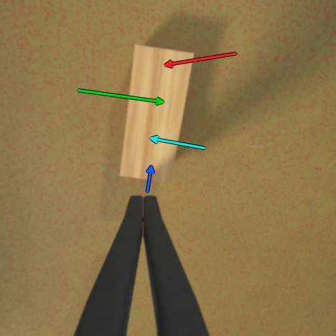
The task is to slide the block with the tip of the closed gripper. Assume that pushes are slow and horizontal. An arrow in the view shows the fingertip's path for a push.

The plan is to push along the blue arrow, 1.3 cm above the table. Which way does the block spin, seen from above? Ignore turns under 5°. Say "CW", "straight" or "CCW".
straight
